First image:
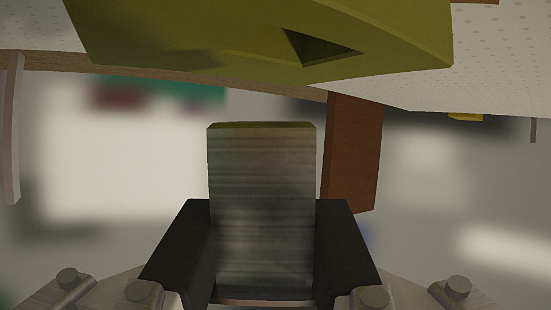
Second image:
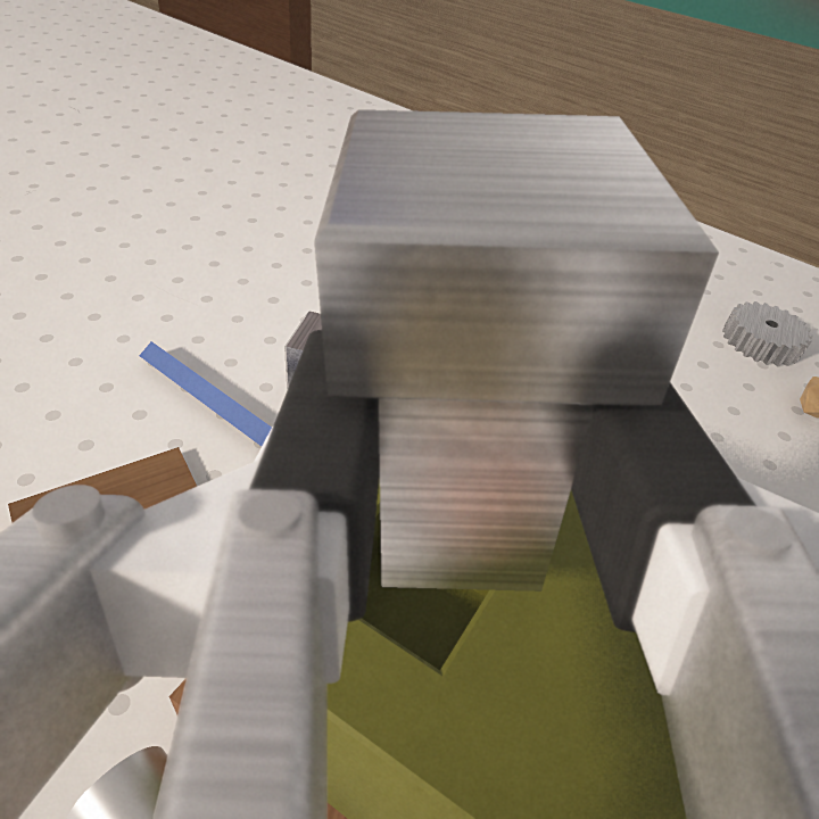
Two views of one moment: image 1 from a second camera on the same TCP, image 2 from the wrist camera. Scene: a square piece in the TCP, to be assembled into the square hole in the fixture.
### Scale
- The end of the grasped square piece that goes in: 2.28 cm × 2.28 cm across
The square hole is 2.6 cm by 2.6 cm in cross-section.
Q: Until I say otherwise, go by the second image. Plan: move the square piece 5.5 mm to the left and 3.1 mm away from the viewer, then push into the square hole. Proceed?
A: No. Tilt the square piece's tail end 5° to the right, pivoting on its tip. Turn it 31° clockwise, as seen from its tail end. Then make that move, and guide it straight in.

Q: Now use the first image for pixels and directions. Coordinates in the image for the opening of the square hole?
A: [289, 51]

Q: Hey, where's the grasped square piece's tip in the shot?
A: [264, 121]

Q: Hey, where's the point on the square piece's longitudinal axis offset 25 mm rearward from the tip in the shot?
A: [265, 219]

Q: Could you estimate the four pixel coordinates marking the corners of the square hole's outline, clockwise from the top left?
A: [225, 52], [269, 26], [360, 53], [301, 66]

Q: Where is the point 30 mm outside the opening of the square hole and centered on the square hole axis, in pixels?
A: [281, 165]

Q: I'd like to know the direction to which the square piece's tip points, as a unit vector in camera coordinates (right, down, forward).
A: [-0.01, -0.99, -0.13]

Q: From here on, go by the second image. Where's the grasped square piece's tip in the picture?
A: [458, 530]

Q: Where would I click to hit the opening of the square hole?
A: [415, 569]

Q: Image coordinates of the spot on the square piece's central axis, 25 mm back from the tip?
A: [471, 411]

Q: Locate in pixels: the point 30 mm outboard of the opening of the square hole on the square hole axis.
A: [436, 462]

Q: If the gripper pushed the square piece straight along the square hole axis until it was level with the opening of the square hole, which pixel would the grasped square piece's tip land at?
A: [442, 591]

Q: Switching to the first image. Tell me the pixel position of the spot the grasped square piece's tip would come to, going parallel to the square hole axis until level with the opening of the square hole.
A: [269, 45]

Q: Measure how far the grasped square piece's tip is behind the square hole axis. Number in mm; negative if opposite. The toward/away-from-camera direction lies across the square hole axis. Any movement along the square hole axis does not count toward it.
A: -4.0
